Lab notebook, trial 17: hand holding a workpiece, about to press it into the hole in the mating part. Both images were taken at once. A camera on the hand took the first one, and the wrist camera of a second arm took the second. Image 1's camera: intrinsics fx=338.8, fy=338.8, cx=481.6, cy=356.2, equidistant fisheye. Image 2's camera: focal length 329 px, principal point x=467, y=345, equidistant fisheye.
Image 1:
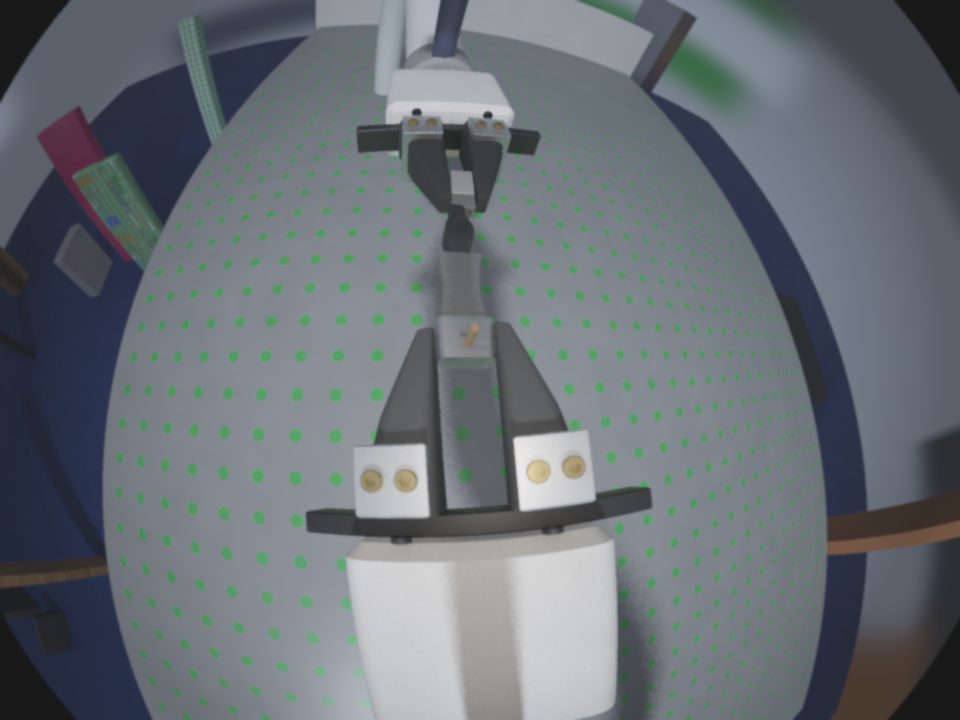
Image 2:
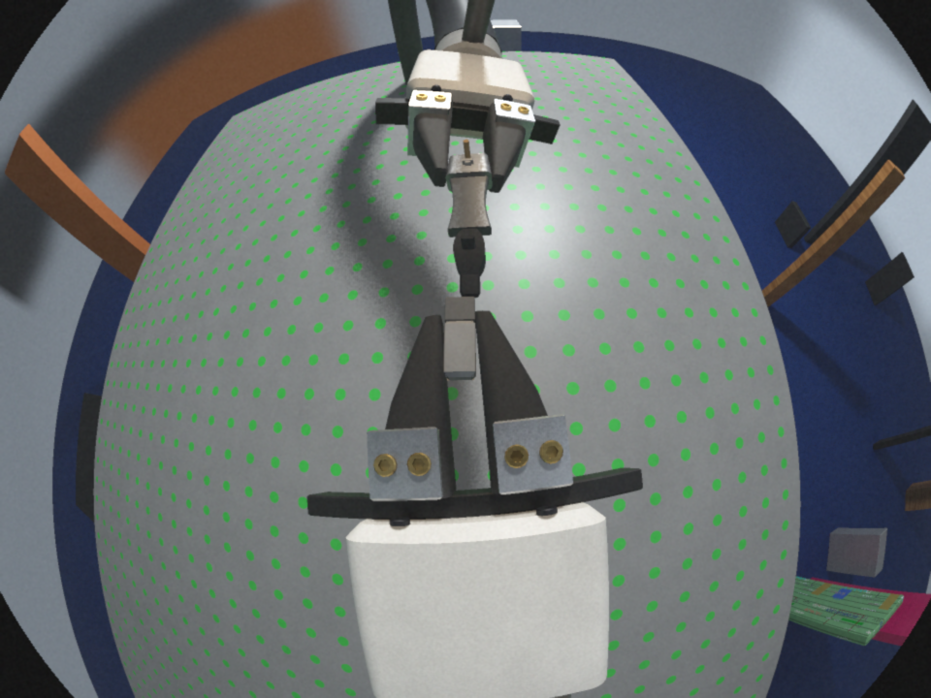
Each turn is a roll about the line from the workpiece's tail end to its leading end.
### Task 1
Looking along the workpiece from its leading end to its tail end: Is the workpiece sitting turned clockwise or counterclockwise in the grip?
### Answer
counterclockwise
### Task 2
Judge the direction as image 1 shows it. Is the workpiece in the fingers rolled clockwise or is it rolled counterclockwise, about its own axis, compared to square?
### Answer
clockwise
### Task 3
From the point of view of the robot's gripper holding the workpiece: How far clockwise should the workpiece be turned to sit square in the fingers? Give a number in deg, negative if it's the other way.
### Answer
-13
